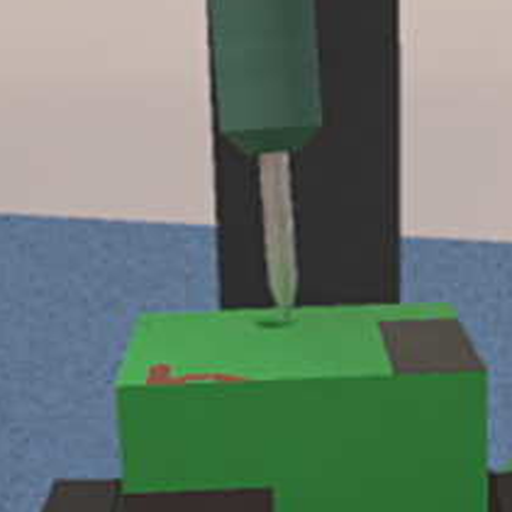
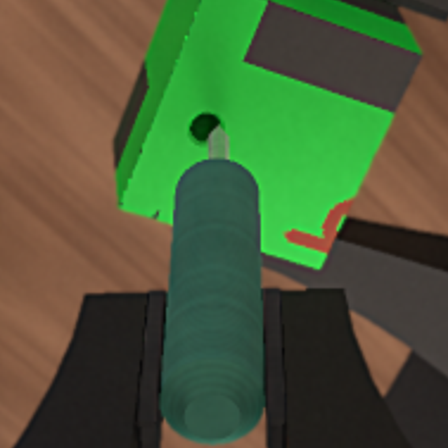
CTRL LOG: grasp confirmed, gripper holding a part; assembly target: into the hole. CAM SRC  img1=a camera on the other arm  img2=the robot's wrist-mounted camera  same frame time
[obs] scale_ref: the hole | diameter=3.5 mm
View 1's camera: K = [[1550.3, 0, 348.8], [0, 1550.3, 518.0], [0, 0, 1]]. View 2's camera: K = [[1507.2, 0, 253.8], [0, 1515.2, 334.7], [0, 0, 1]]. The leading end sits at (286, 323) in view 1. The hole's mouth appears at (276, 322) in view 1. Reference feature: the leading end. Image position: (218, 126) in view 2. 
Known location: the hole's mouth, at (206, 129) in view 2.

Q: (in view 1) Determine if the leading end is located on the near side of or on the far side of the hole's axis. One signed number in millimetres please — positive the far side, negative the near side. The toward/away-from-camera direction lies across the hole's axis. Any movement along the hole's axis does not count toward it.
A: -1.2

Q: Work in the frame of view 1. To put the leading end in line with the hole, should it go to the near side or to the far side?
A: Far side

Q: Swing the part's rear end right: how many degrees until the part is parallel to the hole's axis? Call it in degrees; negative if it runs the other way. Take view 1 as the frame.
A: 2

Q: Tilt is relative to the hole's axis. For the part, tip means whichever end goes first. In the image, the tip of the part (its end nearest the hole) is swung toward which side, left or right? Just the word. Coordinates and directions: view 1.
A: right

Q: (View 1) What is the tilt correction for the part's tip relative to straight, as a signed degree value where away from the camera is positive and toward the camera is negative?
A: +6°

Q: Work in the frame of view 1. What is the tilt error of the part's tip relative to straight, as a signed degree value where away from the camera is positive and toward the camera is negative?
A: -6°

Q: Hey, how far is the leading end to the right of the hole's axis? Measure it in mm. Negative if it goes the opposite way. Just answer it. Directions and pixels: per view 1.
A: 0.8
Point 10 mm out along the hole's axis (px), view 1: (271, 206)
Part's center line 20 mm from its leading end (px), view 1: (267, 83)
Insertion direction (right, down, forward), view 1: [0.03, 0.94, 0.34]
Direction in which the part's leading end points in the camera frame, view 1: [0.07, 0.97, 0.24]
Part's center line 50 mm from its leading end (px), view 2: (212, 390)
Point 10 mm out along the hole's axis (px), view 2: (214, 170)
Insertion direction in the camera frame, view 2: [-0.12, -0.54, 0.83]
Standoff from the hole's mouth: 0.2 mm
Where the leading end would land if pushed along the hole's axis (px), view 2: (218, 126)
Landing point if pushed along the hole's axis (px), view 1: (286, 325)
